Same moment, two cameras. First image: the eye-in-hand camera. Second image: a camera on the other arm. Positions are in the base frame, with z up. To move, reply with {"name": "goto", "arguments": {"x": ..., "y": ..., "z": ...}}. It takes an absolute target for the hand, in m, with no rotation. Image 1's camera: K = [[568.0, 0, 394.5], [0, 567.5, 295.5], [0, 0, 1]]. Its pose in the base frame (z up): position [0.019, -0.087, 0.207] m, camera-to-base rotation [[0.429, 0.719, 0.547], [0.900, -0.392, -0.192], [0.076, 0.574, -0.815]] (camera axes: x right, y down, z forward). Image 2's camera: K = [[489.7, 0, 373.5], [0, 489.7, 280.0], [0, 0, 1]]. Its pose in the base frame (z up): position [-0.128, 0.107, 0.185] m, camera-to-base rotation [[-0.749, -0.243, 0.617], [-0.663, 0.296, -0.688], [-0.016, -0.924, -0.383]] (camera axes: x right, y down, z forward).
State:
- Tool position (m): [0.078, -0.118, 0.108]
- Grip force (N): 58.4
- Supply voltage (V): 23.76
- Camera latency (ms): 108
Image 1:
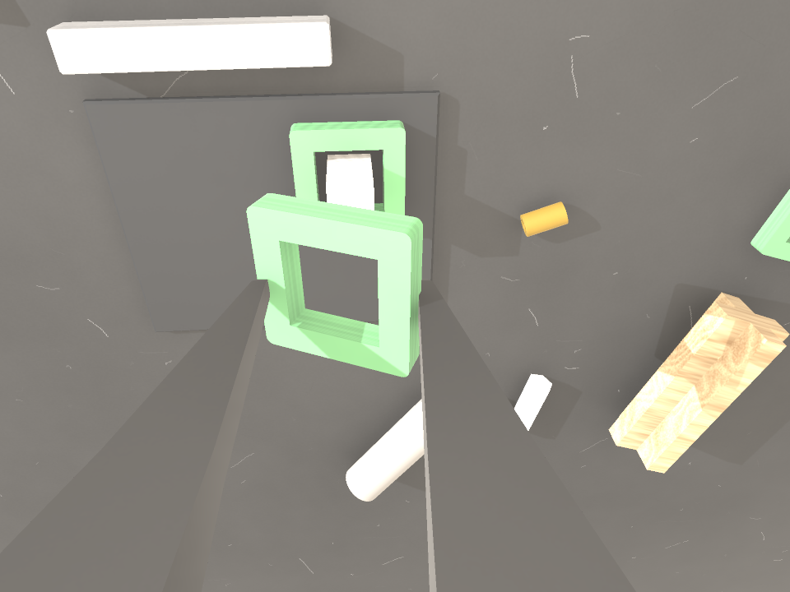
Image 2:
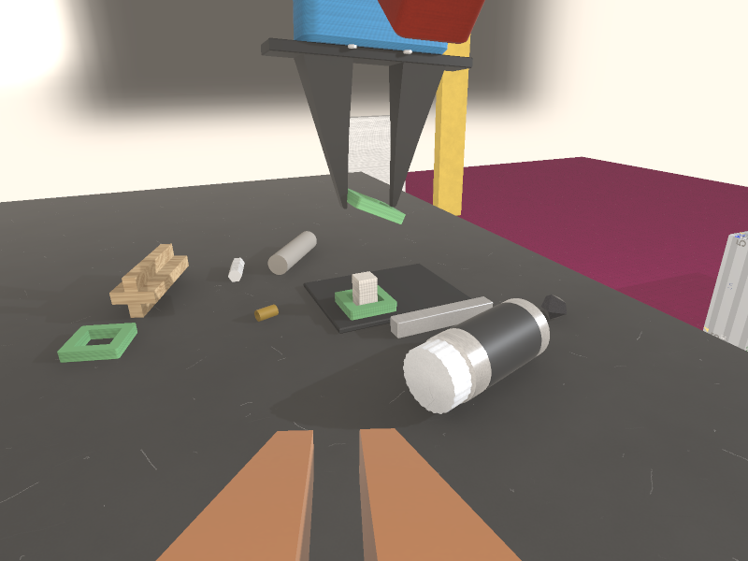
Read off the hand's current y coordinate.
-0.118
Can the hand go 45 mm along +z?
{"name": "goto", "arguments": {"x": 0.078, "y": -0.118, "z": 0.153}}
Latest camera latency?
108 ms
